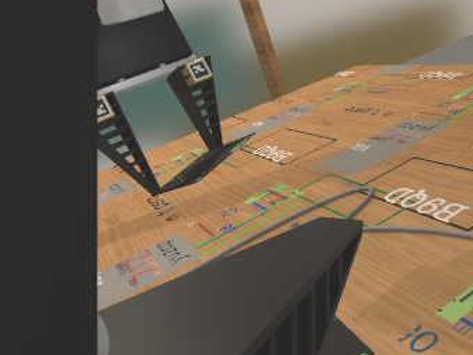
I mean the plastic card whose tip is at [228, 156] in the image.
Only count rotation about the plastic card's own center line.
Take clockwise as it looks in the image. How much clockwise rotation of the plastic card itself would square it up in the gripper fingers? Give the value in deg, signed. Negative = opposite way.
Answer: 11
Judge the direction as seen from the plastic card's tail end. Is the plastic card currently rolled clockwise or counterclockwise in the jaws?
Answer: clockwise
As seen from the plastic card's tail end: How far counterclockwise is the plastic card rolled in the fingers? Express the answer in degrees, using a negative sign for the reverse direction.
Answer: -11
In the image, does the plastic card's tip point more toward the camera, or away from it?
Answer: toward
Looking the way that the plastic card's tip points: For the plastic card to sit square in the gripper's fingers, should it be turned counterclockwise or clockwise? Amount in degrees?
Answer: 11° counterclockwise
